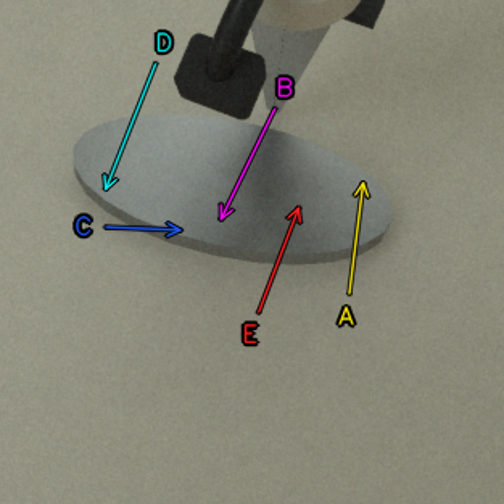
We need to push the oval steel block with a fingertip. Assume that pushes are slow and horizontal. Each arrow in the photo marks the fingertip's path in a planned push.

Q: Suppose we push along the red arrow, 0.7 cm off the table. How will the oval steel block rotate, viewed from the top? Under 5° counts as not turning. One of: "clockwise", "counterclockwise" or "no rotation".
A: counterclockwise
